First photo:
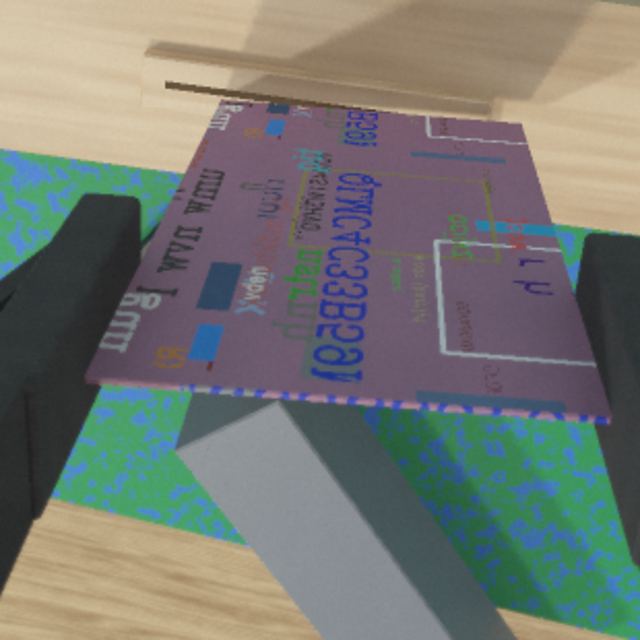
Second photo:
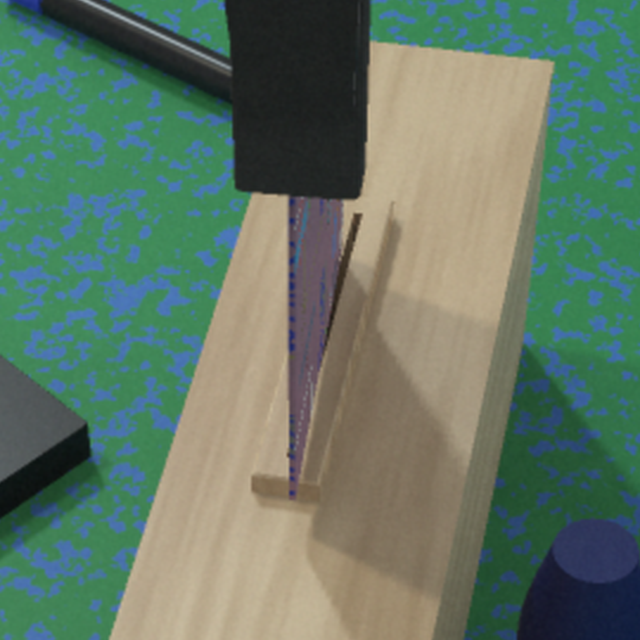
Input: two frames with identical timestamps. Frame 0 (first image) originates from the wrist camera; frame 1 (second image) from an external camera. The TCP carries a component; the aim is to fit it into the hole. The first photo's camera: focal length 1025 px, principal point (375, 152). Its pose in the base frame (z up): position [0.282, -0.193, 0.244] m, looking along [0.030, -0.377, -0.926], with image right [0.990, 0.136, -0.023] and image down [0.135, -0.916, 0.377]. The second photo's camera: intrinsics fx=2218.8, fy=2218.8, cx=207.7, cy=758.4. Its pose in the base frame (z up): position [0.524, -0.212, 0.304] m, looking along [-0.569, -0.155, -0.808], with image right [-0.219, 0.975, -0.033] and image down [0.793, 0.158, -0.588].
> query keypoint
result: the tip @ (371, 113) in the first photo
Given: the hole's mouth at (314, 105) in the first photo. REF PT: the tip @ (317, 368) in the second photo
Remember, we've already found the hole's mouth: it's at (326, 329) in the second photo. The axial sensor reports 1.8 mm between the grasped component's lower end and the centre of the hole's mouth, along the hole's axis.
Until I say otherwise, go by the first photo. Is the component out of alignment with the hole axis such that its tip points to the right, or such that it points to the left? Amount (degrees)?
0.0 degrees

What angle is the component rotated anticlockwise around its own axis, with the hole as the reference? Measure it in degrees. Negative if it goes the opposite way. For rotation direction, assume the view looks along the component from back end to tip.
3.5

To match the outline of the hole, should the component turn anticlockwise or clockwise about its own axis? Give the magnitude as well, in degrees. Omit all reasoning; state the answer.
Clockwise, 3.5 degrees

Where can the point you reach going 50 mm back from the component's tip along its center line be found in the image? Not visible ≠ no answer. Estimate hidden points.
(361, 240)

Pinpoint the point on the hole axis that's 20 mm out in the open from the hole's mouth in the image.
(305, 146)

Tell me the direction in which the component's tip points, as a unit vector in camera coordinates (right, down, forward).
[0.02, -0.38, 0.93]

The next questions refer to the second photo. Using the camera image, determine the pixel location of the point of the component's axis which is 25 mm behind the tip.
(318, 238)

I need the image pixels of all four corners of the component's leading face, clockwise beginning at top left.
(335, 253), (341, 254), (296, 494), (290, 494)

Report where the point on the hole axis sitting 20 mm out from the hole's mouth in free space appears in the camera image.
(327, 227)

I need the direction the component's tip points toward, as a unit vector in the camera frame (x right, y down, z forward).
[0.03, 0.59, 0.81]

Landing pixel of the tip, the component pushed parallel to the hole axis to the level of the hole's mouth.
(317, 377)

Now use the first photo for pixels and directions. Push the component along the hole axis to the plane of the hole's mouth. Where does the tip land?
(371, 110)
